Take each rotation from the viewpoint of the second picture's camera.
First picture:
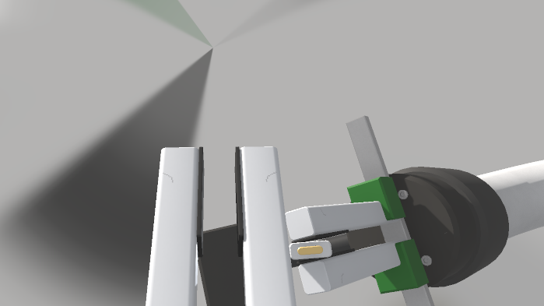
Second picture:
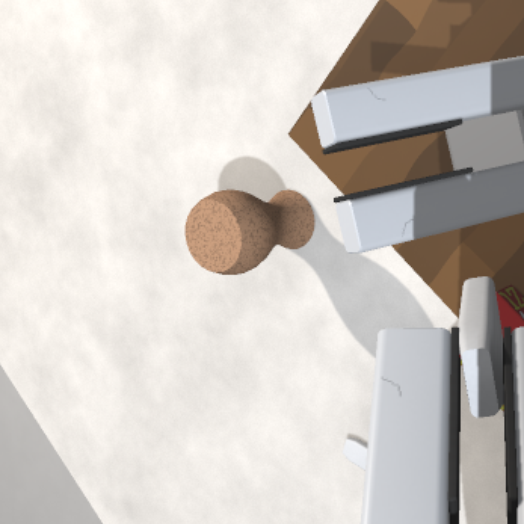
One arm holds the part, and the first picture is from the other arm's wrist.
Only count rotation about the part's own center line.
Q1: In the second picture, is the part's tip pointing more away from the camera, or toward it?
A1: Away

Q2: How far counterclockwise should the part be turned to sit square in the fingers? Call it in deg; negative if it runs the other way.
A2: -8.3

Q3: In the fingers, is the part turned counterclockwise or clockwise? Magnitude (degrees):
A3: 8.3° counterclockwise
